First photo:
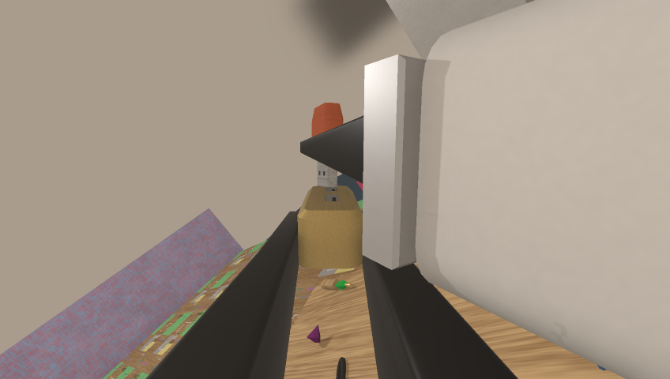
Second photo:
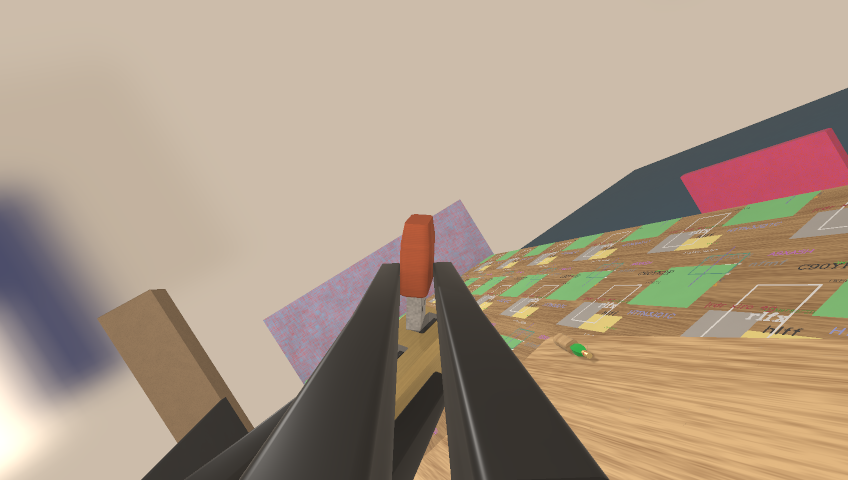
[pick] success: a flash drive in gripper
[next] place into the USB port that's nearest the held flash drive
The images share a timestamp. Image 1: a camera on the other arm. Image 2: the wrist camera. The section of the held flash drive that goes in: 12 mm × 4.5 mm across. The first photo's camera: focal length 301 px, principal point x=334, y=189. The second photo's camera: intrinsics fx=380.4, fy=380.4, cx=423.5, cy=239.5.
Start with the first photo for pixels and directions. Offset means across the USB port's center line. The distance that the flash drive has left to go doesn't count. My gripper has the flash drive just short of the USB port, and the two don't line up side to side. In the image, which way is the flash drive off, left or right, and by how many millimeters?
Left, 1.9 mm

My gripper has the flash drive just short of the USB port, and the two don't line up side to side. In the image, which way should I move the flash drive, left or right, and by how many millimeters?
Right, 1.9 mm

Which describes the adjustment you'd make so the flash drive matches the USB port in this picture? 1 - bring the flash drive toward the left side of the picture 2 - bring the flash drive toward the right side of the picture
2

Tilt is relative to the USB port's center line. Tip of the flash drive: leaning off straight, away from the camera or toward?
Toward

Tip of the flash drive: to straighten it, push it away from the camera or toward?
Away

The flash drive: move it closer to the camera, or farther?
Farther

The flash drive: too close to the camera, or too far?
Too close
